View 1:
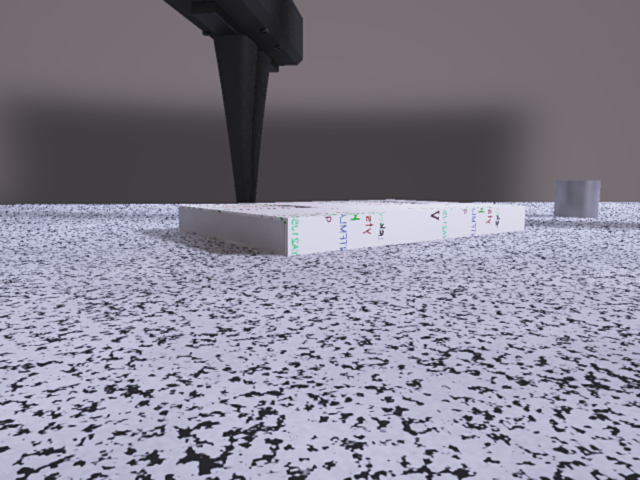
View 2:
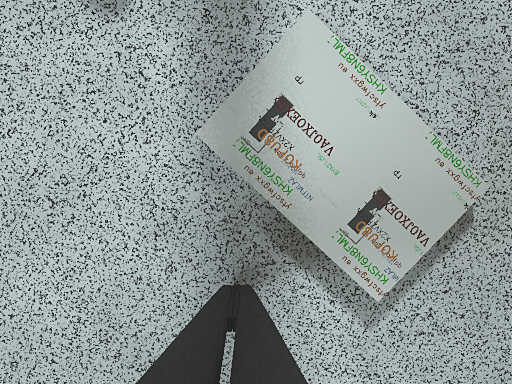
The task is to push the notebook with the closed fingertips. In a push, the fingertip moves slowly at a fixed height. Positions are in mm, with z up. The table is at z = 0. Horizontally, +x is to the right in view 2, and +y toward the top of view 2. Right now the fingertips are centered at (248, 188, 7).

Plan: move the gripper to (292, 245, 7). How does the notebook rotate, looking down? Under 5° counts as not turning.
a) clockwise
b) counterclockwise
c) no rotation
c
